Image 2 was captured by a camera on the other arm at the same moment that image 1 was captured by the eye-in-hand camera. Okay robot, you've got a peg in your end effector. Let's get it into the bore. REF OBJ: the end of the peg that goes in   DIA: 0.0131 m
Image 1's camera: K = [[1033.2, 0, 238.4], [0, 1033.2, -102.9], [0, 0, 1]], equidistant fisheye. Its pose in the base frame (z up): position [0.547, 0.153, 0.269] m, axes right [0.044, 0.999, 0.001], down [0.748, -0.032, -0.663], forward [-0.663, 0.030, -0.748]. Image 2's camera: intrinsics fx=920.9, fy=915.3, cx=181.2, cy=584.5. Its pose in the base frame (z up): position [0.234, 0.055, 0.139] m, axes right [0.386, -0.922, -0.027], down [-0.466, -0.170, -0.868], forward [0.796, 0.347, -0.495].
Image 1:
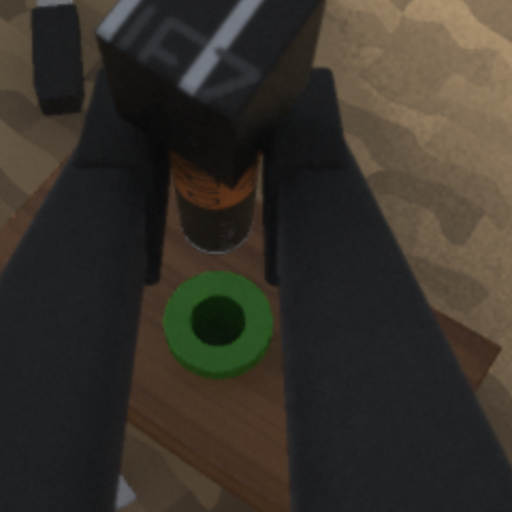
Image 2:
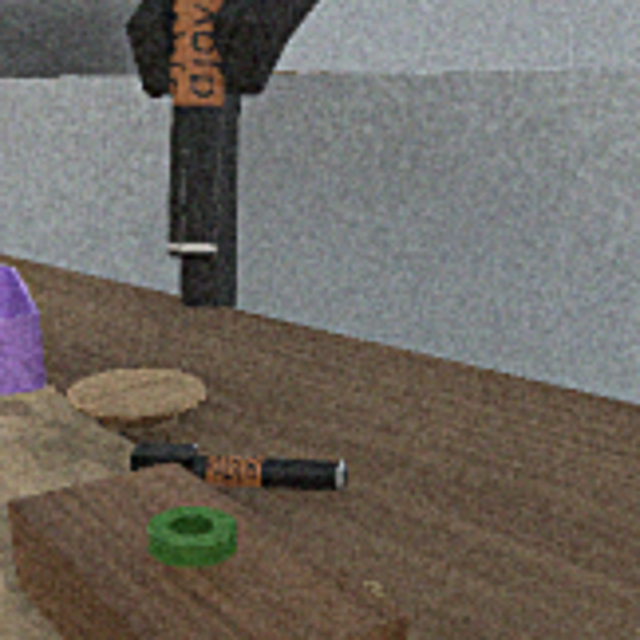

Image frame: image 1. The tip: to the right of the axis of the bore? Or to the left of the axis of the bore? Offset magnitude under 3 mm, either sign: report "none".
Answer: none
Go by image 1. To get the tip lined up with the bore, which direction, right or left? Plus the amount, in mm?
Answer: 1 mm left
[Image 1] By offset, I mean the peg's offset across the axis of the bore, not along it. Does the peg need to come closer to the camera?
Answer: No.
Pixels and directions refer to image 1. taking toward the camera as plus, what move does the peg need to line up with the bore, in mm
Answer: -6 mm
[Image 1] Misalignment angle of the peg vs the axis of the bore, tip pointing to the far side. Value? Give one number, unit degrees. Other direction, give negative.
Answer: 10
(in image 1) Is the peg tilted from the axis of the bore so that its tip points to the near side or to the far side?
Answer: far side
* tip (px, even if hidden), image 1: (216, 221)
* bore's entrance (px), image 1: (218, 320)
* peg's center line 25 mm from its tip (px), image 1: (215, 185)
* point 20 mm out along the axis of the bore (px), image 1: (216, 294)
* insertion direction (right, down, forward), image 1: [0.00, 0.66, 0.75]
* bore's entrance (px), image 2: (192, 524)
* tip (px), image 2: (191, 258)
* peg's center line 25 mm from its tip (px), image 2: (195, 155)
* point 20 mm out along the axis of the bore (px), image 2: (190, 462)
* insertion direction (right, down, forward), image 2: [0.03, 0.87, 0.50]
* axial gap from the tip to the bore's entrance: 76 mm
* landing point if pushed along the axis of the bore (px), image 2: (196, 516)
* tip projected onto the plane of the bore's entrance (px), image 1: (222, 341)
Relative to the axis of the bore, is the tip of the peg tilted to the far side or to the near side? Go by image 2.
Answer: near side
